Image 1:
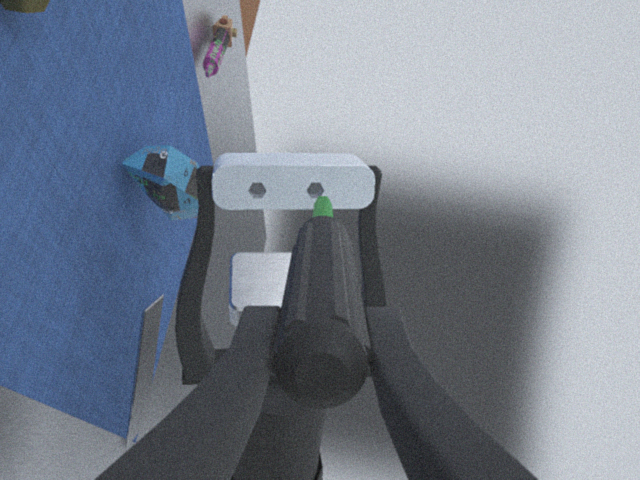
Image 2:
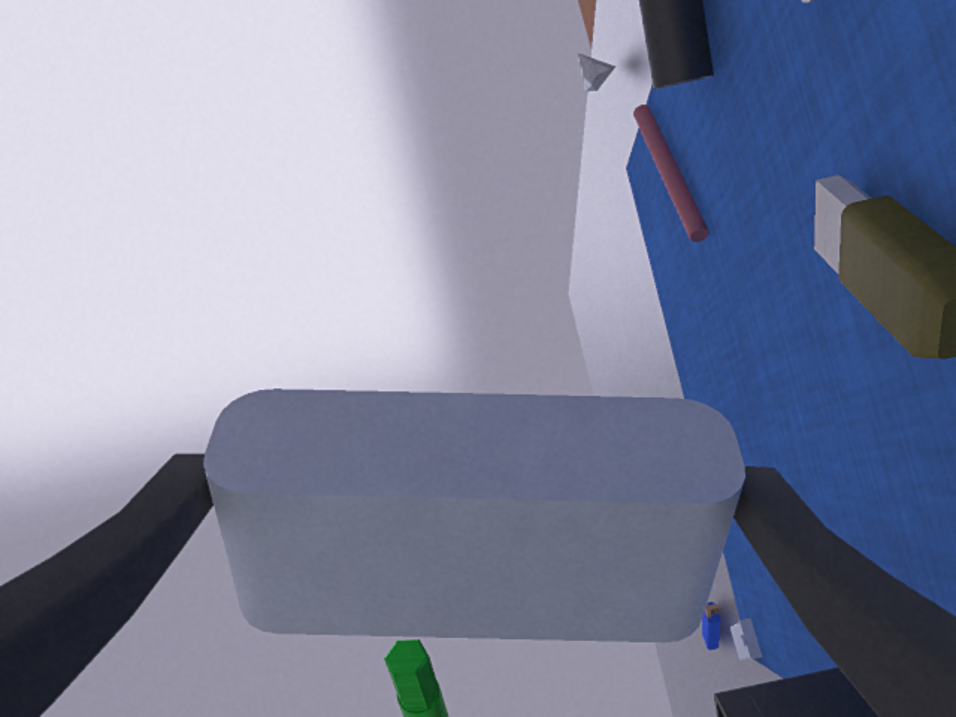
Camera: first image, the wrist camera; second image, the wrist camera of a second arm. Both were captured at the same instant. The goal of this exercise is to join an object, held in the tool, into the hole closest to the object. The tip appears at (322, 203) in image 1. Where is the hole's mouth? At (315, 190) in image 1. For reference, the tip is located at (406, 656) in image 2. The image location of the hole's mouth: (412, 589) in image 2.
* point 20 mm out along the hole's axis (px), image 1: (322, 204)
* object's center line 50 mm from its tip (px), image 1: (322, 240)
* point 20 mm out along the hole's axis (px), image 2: (416, 675)
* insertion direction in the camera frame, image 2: [0.02, -0.77, -0.64]
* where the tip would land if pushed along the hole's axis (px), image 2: (403, 602)
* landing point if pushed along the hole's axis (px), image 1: (318, 195)
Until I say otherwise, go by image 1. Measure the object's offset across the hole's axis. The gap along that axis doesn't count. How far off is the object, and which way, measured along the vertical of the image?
1.9 mm toward the bottom
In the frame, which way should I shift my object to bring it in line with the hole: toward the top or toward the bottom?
top
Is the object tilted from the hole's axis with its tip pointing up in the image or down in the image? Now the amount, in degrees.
down, 3.3°
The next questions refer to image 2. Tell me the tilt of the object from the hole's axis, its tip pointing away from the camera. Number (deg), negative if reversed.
-2.2
